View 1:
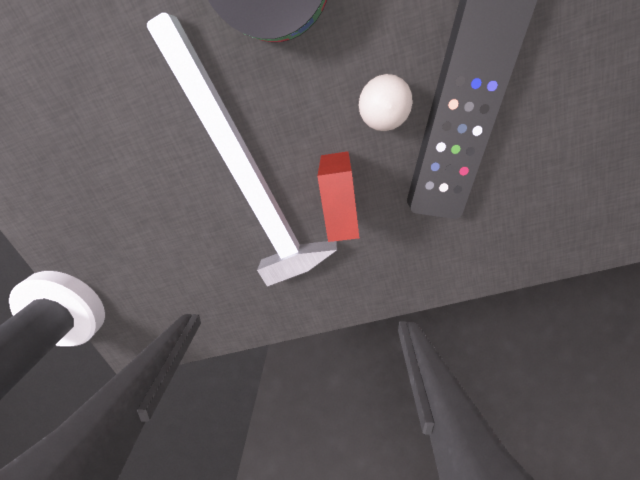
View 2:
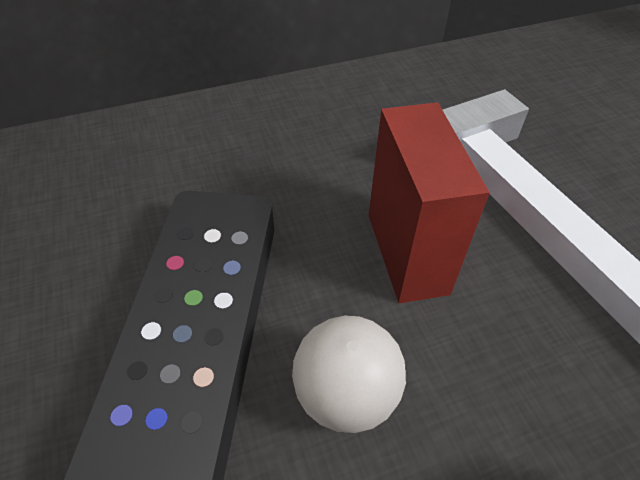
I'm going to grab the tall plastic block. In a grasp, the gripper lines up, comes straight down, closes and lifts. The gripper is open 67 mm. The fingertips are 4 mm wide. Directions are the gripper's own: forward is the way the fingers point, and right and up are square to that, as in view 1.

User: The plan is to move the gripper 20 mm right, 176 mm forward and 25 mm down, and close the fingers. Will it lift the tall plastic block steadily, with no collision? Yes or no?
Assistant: Yes
